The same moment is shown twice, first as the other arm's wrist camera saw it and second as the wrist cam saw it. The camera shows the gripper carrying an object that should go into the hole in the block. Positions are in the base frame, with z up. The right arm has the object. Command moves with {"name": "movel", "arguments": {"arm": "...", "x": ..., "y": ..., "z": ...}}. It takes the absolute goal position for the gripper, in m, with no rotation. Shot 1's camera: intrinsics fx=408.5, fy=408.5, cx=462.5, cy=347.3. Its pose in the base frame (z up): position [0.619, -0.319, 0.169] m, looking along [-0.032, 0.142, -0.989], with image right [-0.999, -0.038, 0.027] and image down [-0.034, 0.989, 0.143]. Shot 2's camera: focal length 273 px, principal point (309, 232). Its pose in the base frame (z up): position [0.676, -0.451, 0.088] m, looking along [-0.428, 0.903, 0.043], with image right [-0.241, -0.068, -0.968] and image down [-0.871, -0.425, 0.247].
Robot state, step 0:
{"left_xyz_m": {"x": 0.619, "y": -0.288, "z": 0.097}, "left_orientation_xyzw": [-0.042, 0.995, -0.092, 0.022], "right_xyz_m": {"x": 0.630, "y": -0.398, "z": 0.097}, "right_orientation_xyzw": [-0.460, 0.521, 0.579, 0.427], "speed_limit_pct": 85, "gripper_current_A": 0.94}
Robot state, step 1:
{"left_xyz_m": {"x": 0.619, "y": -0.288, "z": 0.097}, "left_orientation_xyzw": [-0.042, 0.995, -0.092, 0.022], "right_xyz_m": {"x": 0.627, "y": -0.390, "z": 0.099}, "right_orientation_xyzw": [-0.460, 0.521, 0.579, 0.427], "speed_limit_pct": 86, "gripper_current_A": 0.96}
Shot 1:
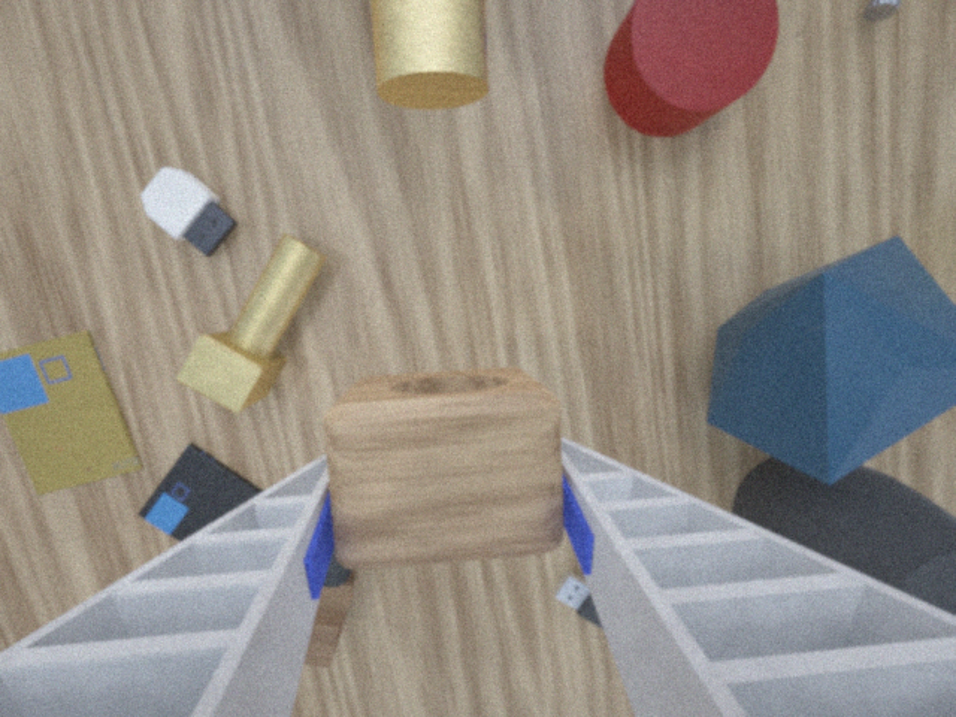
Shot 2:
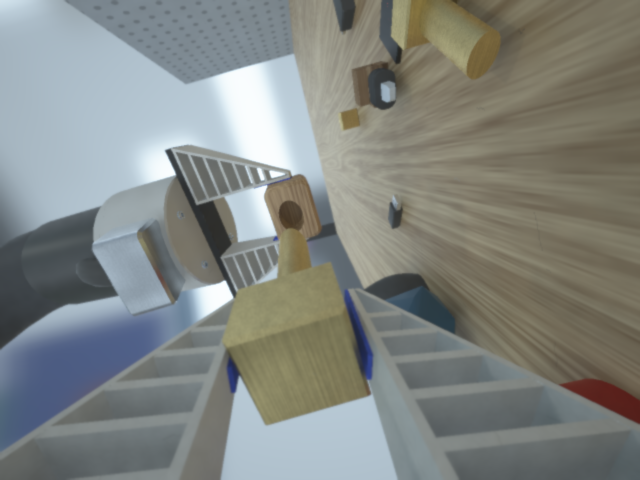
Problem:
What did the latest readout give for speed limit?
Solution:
86%
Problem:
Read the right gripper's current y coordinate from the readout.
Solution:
-0.390 m
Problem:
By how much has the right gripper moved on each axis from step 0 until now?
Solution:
{"x": -0.003, "y": 0.008, "z": 0.002}
